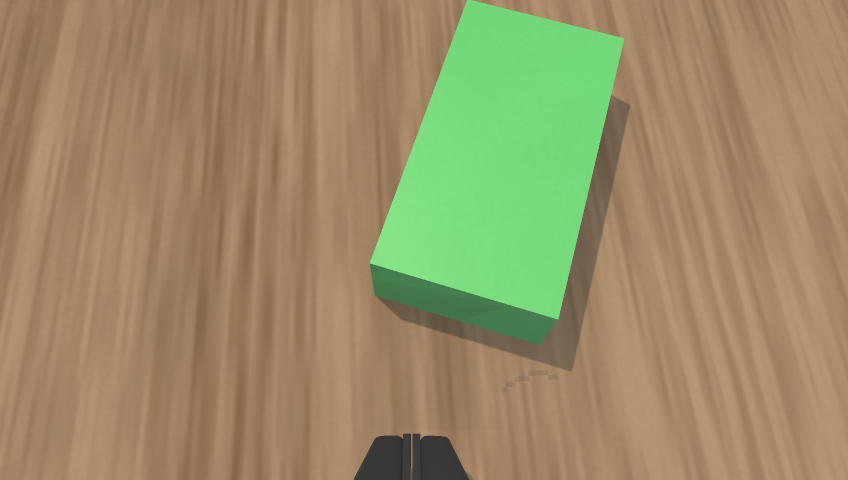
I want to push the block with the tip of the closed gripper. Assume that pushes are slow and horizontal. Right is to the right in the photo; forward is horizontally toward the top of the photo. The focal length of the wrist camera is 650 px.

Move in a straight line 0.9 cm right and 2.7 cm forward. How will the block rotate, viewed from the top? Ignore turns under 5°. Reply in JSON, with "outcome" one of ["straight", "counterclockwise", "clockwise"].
{"outcome": "straight"}

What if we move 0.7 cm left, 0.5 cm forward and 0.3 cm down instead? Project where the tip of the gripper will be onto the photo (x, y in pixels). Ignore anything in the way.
(353, 407)

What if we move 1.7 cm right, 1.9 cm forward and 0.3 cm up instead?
(551, 285)
